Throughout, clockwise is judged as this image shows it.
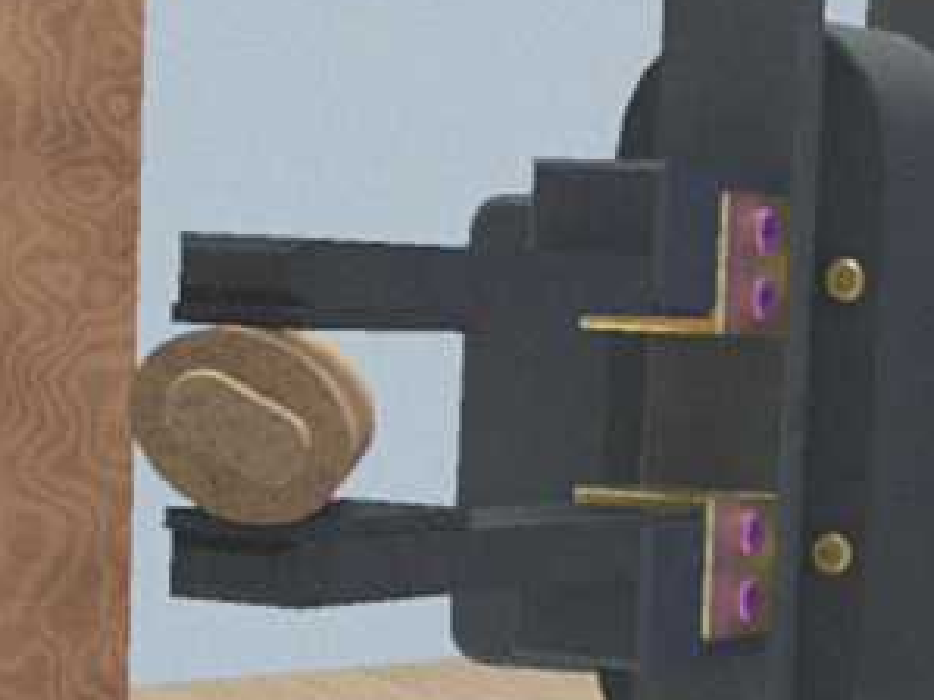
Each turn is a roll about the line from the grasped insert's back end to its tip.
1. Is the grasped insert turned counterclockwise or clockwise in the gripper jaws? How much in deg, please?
clockwise, 28°
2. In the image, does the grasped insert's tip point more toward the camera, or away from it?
toward
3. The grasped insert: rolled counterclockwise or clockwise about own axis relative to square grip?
clockwise
